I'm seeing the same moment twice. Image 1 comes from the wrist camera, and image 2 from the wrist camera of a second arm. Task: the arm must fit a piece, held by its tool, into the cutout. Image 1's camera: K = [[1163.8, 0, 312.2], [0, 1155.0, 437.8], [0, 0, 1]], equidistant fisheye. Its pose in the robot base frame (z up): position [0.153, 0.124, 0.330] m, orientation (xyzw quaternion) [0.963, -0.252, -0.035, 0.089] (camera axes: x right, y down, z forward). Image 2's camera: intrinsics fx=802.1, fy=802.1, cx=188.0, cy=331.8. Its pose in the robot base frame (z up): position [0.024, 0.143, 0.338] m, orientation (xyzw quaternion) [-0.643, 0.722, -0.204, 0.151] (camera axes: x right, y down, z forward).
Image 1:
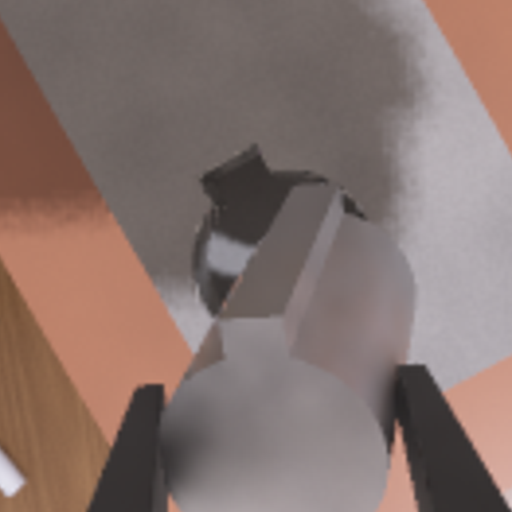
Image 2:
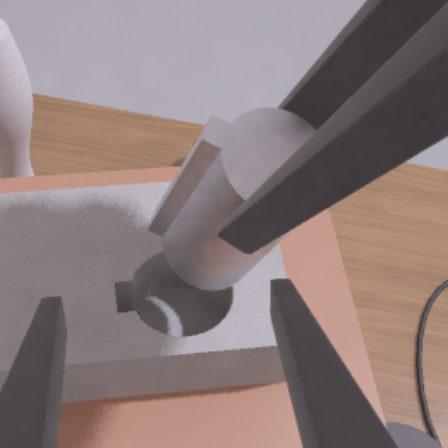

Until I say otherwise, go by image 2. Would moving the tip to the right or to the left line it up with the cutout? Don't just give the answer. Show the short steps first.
Tip at [208, 245], cutout at [181, 291]
Gap along the axis ≈ 15.0 mm
Pushed straight in, it lands at [204, 276]
Its miss has a component of 21.5 px to the right
Scale that way ≈ 3.56 px/mm
Offset = 21.5 / 3.56 = 6.0 mm
Answer: Left

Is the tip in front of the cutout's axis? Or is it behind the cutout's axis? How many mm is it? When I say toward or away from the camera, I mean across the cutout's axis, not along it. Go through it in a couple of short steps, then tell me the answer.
Tip at [208, 245], cutout at [181, 291]
Gap along the axis ≈ 15.0 mm
Pushed straight in, it lands at [204, 276]
Its miss has a component of 16.5 px away from the viewer
Scale that way ≈ 3.0 px/mm
Offset = 16.5 / 3.0 = 5.5 mm
Answer: 5.5 mm behind

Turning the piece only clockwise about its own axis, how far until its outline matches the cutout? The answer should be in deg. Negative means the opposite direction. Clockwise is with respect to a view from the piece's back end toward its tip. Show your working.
Across its tip, its midline runs from [158, 222] to [256, 268]
Matched to the cutout, that would run from [155, 244] to [259, 246]
So it's rolled about 25° clockwise
Answer: -25

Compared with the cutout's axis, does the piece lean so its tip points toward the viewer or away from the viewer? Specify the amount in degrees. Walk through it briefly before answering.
Tip at [208, 245]
30 mm back along its center line: [247, 198]
If it were straight, that would be at [216, 170]
The difference has a component of 20.4 px toward the viewer
At about 3.35 px/mm, that's 20.4 / 3.35 = 6.1 mm
Its back end leans asin(6.1 / 30) = 12° that way, so its tip points away from the viewer
Answer: 12° away

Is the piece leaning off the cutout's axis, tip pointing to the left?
Yes

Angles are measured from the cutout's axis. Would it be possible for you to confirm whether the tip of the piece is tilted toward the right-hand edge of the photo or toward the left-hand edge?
It is tilted toward the left-hand edge.
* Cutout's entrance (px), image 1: [284, 261]
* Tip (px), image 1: [329, 294]
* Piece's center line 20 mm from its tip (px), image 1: [309, 350]
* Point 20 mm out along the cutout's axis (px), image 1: [278, 267]
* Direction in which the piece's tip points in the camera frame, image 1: [0.14, -0.48, 0.87]
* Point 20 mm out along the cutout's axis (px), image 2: [184, 249]
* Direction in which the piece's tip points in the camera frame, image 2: [-0.28, 0.26, 0.92]
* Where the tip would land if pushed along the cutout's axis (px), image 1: [329, 287]

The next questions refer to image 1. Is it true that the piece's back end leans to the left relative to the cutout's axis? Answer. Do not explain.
Yes

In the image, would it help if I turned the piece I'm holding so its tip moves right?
No
